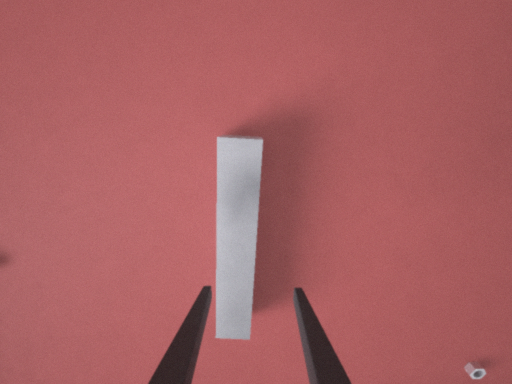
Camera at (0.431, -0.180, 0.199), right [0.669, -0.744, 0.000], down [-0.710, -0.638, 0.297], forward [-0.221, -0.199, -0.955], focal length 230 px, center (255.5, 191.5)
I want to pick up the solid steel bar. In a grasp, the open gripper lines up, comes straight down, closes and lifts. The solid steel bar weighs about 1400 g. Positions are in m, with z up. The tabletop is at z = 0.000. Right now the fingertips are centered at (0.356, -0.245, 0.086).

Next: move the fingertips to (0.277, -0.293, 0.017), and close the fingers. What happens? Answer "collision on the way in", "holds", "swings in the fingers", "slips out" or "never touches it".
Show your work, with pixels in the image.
Open fingertips: (212, 318) and (261, 319)
Their height above the table: 0.017 m
Way in: clear.
The fingers overlap it by 0.013 m from their tips.
Width at the pads: 0.032 m
Once gripped, the pads press on it head-on.
Weight: about 1400 g
Center of mass: (237, 244), 0.083 m horizontally from the middle of where it's gripped
That's more twist than the pads can resist.
Answer: swings in the fingers

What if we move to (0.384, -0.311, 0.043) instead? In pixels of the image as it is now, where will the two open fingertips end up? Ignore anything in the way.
(307, 278) and (367, 279)

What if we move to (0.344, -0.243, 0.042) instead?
(210, 260) and (271, 262)

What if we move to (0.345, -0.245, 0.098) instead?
(194, 320) and (282, 321)
